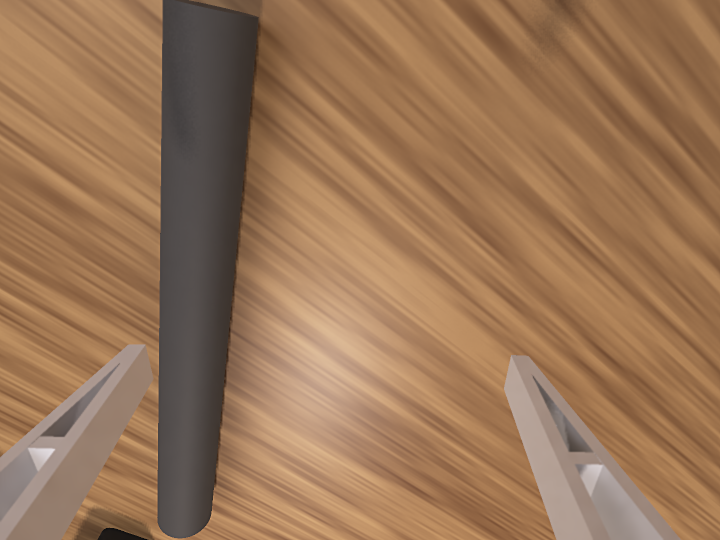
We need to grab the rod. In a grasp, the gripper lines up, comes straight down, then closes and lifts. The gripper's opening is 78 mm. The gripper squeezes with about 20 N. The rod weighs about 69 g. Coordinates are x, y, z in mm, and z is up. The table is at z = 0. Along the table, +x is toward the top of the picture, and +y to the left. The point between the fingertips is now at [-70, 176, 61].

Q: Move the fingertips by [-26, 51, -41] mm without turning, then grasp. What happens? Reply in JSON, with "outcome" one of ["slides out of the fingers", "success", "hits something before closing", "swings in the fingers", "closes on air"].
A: {"outcome": "slides out of the fingers"}

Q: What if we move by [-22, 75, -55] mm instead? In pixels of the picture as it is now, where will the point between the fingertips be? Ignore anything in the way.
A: [124, 310]

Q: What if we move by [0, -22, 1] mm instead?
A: [431, 370]

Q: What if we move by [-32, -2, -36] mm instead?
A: [345, 372]
